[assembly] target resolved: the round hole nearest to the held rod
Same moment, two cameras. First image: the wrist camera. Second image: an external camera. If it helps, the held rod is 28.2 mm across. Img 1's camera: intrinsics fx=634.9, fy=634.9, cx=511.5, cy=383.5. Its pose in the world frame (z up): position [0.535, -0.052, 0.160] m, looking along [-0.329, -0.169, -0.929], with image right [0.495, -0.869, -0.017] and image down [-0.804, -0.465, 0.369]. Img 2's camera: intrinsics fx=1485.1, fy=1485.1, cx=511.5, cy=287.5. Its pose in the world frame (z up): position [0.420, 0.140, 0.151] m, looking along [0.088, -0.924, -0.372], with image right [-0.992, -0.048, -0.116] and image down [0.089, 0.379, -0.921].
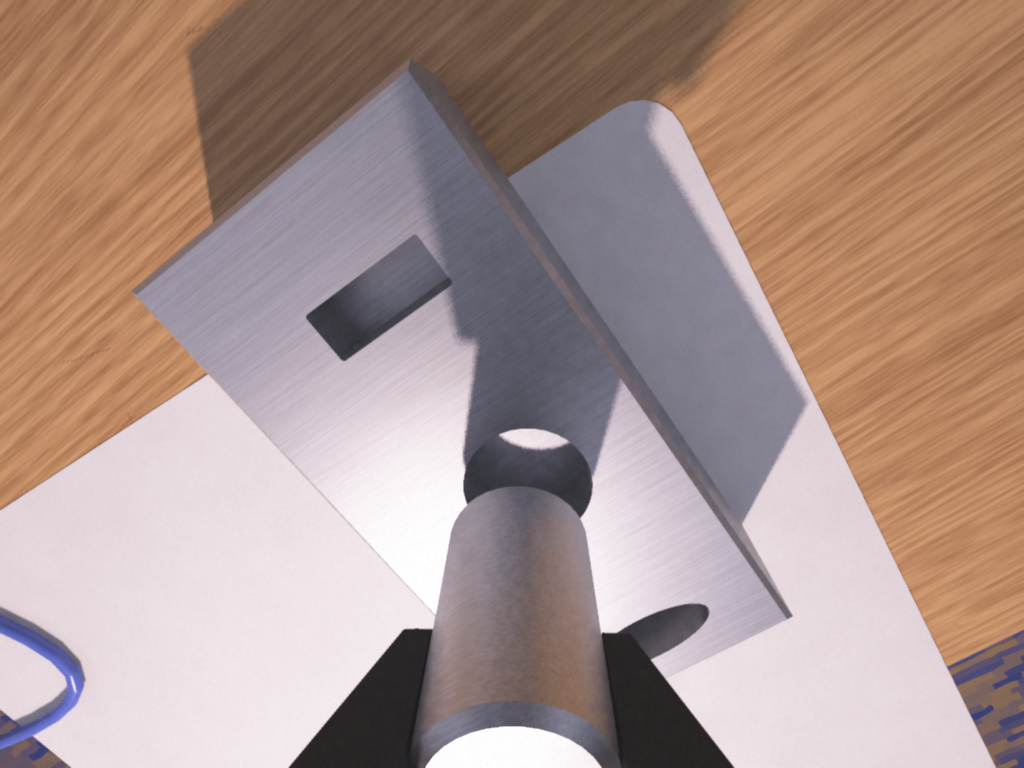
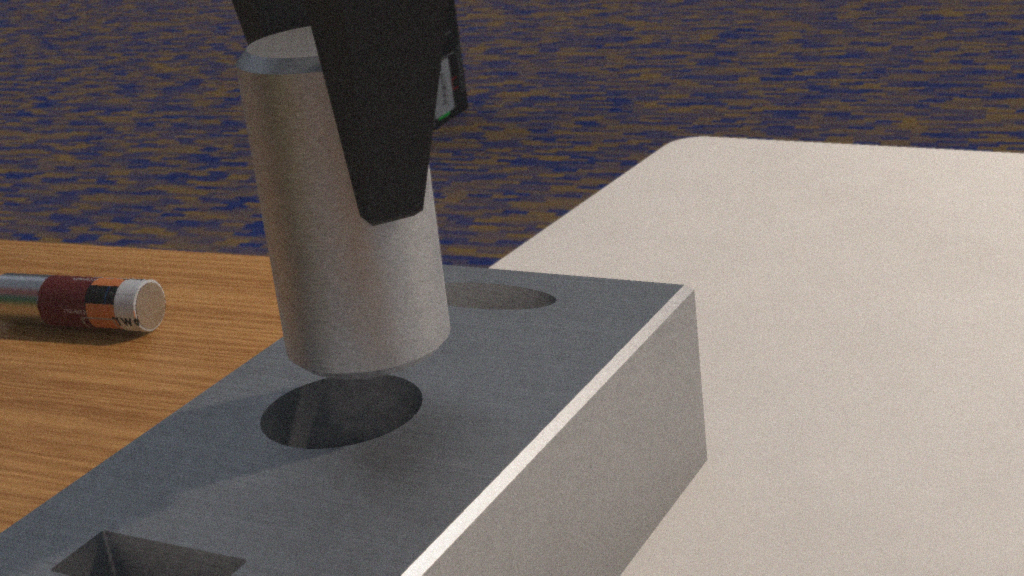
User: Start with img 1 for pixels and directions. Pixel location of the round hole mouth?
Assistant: (527, 487)
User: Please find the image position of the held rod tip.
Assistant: (518, 539)
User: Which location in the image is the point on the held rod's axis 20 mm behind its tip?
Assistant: (517, 608)
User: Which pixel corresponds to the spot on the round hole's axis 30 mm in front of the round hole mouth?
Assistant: (528, 577)
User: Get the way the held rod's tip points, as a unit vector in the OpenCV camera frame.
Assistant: [0.02, -0.38, 0.92]
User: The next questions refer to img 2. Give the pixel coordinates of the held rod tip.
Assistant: (370, 348)
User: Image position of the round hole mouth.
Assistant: (341, 409)
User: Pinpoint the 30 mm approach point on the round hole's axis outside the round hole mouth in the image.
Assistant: (312, 247)
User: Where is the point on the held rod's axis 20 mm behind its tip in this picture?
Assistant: (353, 239)
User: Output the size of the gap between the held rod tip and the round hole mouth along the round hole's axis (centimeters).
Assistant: 1.03
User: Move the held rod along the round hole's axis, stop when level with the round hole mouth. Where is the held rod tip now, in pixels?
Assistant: (379, 402)
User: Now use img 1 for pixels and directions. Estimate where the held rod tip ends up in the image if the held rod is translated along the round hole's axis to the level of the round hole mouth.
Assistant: (518, 512)
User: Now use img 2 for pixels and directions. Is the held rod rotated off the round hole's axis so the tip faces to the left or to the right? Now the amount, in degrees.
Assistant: 1° left
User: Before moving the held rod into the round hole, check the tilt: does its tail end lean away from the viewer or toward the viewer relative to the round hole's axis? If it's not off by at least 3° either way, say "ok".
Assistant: ok
